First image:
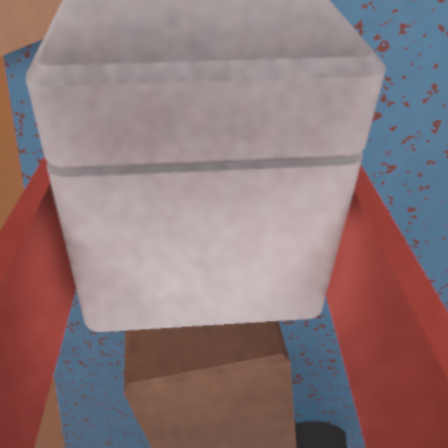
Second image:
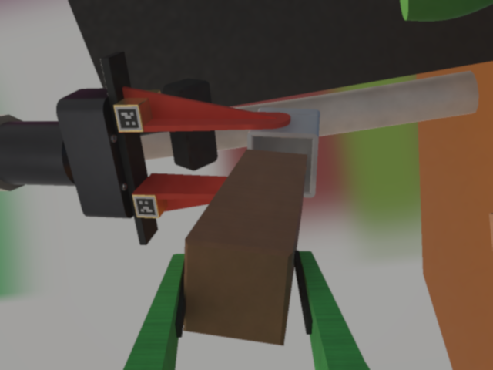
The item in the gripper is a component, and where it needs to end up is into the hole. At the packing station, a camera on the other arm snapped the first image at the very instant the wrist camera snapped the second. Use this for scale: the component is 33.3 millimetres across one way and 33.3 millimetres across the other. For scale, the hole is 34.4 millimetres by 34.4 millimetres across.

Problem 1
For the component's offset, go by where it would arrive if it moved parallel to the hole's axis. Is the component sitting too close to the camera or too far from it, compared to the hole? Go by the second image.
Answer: Too far
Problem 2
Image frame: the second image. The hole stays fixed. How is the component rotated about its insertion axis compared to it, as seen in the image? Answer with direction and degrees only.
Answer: clockwise 2 degrees
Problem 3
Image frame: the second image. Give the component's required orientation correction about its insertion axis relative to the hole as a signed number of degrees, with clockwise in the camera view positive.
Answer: -2°
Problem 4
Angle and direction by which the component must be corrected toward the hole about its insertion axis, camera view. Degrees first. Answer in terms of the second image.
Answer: 2° counterclockwise
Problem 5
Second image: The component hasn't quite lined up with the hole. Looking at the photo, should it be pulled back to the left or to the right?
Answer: It should be pulled back to the right.
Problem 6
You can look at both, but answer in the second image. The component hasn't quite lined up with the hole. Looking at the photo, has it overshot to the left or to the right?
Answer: It has overshot to the left.
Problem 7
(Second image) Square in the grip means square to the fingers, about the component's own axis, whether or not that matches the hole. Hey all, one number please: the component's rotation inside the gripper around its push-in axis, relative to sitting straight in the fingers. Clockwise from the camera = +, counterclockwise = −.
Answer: 4°
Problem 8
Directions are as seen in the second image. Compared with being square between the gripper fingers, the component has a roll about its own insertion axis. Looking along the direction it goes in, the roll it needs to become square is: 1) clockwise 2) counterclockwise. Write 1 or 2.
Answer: 2
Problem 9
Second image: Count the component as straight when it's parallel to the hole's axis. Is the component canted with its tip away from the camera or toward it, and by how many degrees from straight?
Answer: Tip away from the camera, 9°
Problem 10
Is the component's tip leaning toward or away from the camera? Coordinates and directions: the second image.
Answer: It's leaning away from the camera.
